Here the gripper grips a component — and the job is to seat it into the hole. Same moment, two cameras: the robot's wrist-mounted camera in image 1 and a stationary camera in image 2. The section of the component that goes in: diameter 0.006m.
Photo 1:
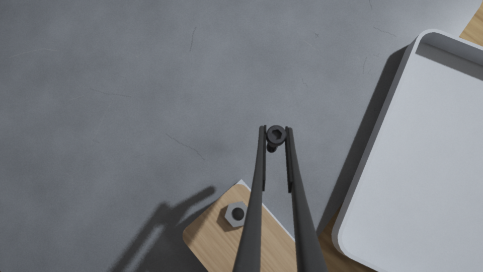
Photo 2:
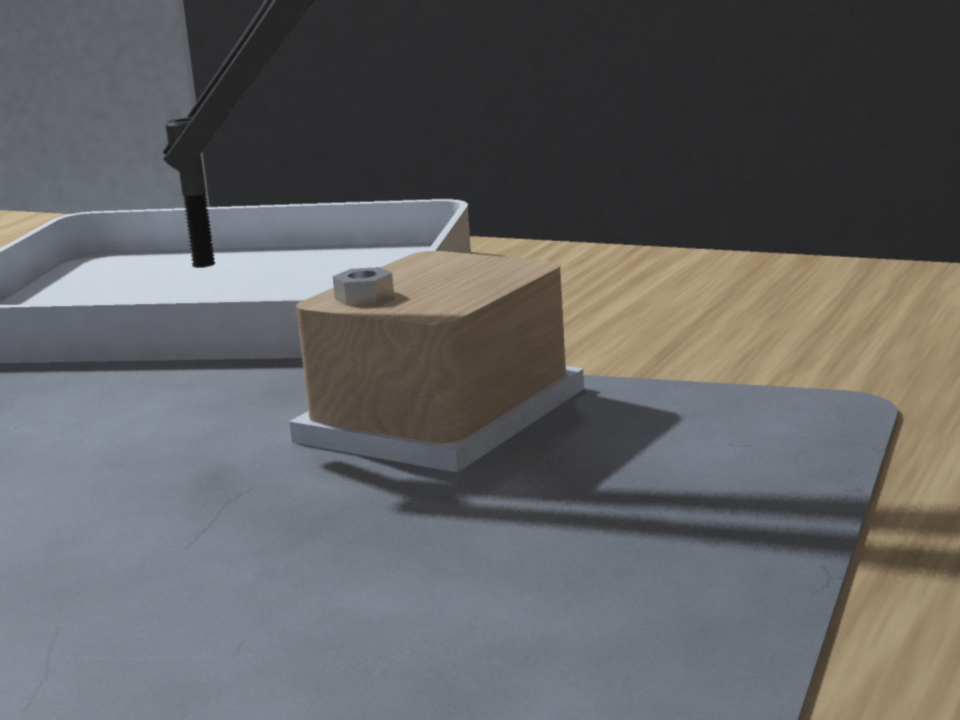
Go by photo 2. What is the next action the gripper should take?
Shift the component 38.3 mm right and 14.1 mm closer to the camera. Then slide it straight in.
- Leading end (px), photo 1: x=271, y=147
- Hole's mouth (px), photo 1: x=237, y=214
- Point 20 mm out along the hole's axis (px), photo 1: x=236, y=214
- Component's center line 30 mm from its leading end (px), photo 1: x=275, y=137
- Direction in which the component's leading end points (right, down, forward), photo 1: [0.02, 0.20, 0.98]
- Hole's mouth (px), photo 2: x=362, y=274
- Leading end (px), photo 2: x=203, y=265
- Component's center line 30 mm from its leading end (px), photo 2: x=187, y=146
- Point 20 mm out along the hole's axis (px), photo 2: x=354, y=194
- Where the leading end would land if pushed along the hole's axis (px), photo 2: x=205, y=276
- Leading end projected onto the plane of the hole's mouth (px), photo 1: x=271, y=148

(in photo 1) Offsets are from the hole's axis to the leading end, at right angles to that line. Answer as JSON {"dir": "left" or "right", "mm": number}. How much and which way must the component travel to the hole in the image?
{"dir": "left", "mm": 18.9}

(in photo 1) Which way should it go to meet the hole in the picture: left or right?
Left
